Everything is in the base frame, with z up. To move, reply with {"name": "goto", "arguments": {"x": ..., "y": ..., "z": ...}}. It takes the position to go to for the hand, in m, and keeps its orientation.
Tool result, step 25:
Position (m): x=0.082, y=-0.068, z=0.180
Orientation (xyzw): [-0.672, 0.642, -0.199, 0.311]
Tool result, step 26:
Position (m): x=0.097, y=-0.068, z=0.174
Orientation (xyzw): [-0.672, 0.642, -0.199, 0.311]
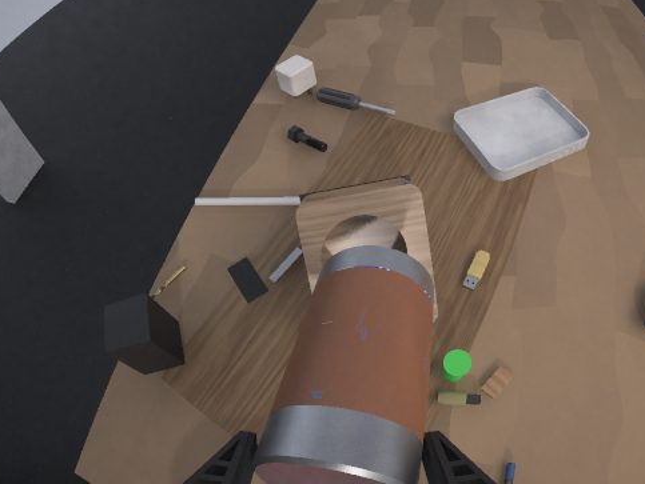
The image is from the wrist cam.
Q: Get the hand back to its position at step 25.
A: {"name": "goto", "arguments": {"x": 0.082, "y": -0.068, "z": 0.180}}
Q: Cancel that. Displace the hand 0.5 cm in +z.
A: {"name": "goto", "arguments": {"x": 0.097, "y": -0.068, "z": 0.179}}
